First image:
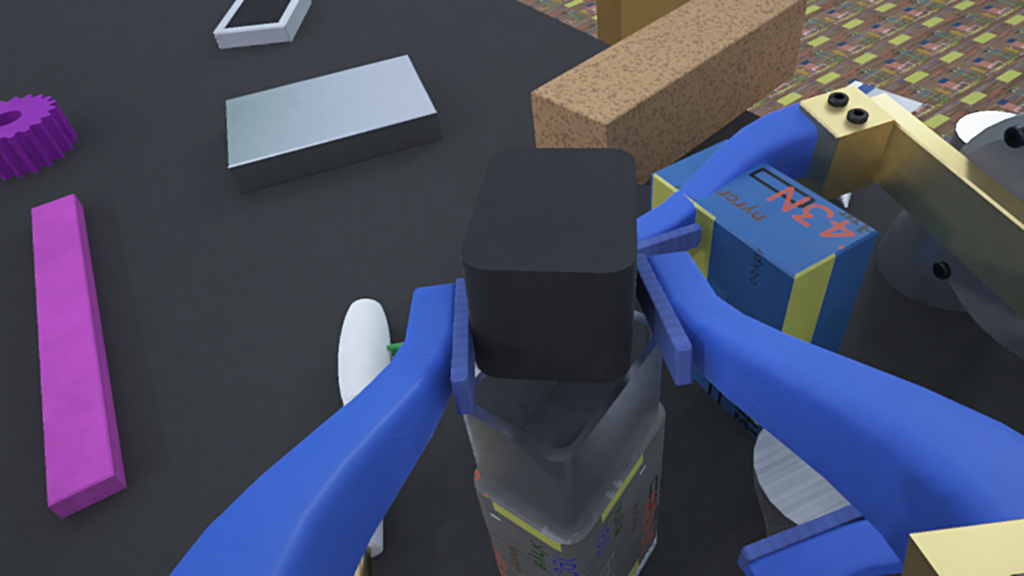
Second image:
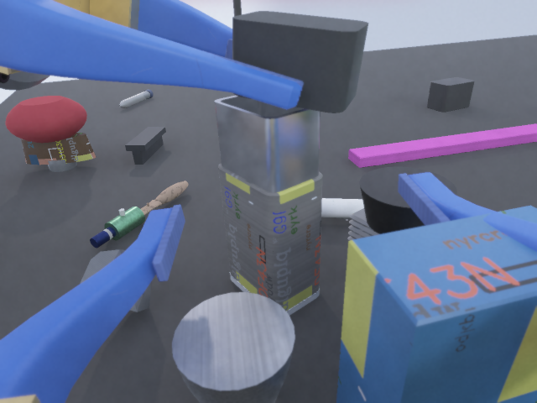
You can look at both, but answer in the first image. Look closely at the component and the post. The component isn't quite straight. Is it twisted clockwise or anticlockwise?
anticlockwise

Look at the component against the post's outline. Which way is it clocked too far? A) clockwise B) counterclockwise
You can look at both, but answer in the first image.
B

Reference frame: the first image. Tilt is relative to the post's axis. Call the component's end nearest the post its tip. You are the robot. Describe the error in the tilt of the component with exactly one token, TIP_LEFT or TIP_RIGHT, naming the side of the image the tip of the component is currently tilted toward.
TIP_LEFT

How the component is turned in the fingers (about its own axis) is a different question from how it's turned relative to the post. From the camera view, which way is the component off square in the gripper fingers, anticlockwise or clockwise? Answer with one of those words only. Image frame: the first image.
clockwise

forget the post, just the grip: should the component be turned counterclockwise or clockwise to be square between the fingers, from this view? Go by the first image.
counterclockwise

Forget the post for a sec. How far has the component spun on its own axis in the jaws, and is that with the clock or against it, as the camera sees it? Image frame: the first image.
11 degrees with the clock

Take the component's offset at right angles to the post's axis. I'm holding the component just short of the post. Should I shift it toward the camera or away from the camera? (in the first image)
I should shift it toward the camera.

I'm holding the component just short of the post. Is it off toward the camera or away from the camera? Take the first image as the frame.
It's off away from the camera.

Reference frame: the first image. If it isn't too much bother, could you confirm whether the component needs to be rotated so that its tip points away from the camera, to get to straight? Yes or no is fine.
Yes

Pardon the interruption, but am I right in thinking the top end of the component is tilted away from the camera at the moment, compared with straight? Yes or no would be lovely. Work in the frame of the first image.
Yes
